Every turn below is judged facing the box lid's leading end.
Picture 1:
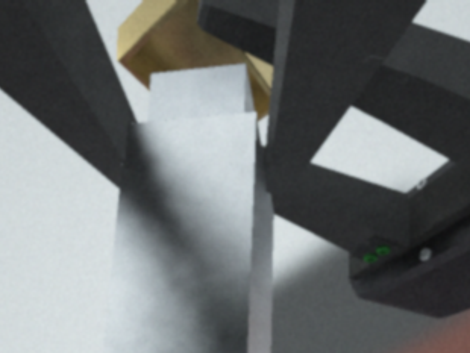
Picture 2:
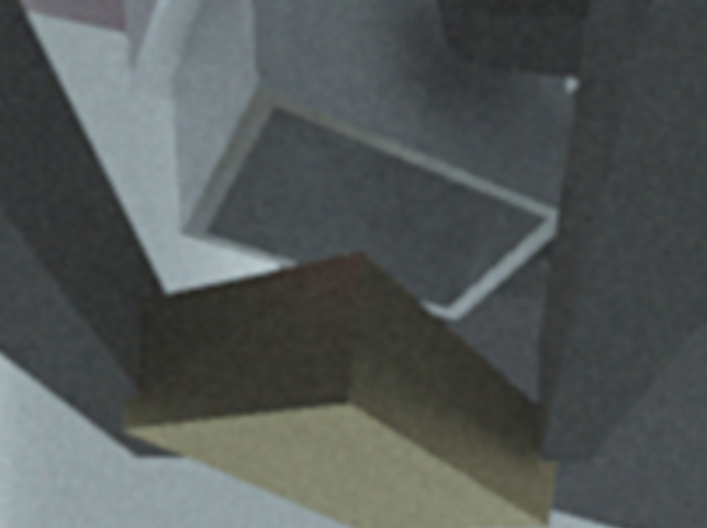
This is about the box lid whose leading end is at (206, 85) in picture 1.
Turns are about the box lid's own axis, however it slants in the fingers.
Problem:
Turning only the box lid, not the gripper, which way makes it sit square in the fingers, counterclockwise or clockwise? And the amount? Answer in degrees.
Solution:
counterclockwise, 31 degrees

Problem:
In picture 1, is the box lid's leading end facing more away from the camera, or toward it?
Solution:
toward
